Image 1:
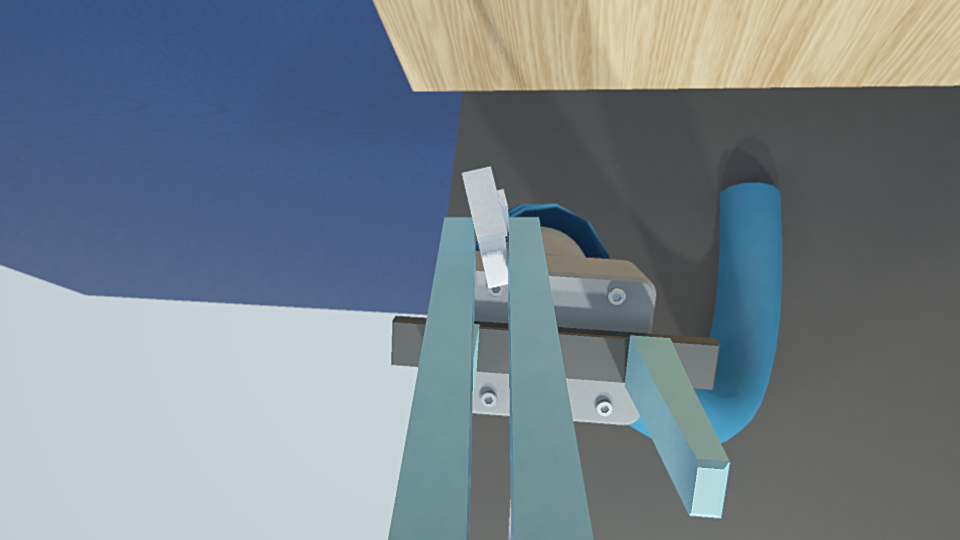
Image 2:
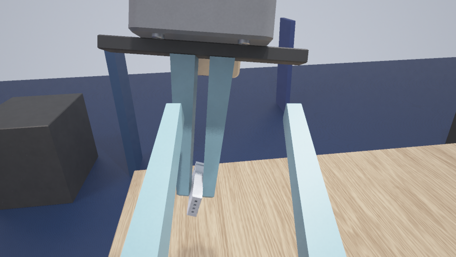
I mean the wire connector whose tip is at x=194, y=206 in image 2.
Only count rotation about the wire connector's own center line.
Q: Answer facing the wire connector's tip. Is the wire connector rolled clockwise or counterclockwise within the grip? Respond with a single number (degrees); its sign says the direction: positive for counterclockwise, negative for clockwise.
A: -13

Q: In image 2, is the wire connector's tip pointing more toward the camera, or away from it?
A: Toward
